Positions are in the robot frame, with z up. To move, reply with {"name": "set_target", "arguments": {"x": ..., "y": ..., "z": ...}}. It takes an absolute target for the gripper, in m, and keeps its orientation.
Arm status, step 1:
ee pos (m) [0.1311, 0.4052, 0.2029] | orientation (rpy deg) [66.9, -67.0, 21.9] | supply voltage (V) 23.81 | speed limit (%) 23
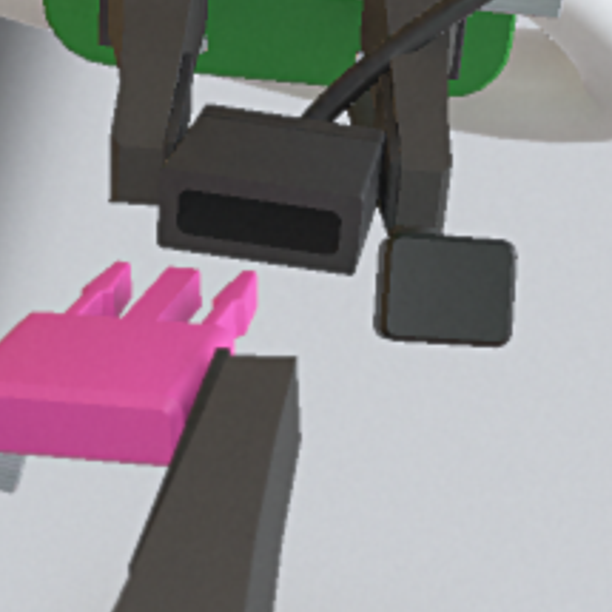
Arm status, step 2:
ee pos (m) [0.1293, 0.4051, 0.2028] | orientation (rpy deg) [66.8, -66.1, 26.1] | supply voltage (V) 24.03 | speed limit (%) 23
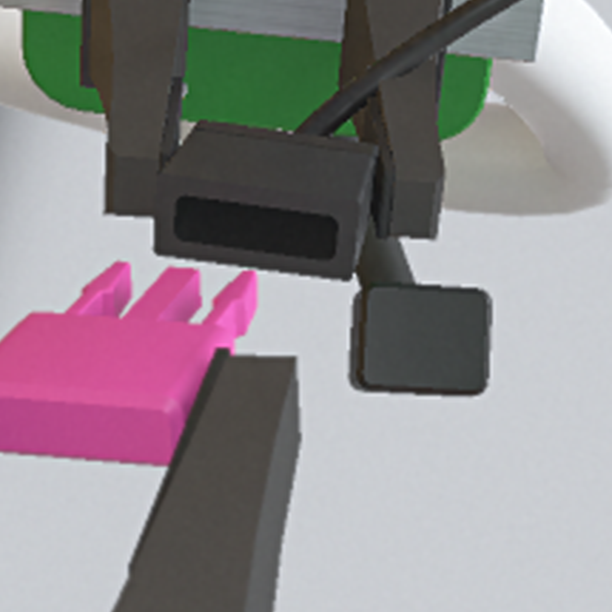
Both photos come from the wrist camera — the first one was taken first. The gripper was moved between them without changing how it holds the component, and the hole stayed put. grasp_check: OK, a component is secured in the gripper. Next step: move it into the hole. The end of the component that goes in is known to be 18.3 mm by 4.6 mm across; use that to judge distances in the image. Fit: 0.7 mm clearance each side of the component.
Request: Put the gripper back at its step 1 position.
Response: {"name": "set_target", "arguments": {"x": 0.1311, "y": 0.4052, "z": 0.2029}}

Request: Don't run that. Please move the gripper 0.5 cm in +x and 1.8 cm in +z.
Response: {"name": "set_target", "arguments": {"x": 0.1343, "y": 0.4051, "z": 0.2208}}
